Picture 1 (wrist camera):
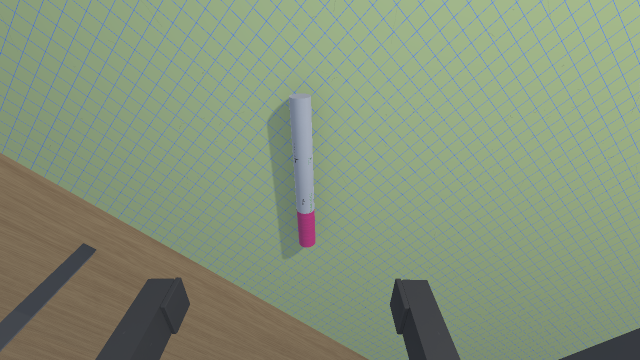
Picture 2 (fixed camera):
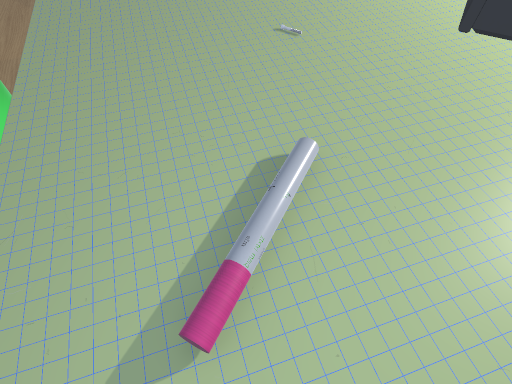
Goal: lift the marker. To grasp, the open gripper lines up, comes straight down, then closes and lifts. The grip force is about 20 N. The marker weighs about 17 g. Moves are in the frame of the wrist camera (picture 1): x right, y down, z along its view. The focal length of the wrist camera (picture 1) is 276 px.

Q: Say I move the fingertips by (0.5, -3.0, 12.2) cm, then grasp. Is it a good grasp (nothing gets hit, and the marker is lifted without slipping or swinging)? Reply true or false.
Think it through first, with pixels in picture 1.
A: Open fingertips: (257, 203) and (362, 204)
Their height above the table: 0.6 cm
Way in: clear.
The fingers overlap it by 1.0 cm from their tips.
Width at the pads: 1.7 cm
Once gripped, the pads press on it head-on.
Weight: about 17 g
Center of mass: (304, 180), 2.7 cm horizontally from the middle of where it's gripped
The pads can hold that.
Answer: true

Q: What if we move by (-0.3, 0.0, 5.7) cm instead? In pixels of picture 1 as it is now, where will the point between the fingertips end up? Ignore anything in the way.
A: (294, 256)

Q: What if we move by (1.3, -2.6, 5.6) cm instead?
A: (318, 217)

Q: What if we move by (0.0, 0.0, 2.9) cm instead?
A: (295, 270)

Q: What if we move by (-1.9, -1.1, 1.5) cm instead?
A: (256, 258)

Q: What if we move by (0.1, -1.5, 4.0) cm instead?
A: (299, 239)

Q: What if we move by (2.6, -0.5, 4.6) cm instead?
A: (339, 253)

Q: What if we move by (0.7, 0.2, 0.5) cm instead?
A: (304, 290)

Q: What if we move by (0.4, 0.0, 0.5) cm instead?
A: (299, 286)
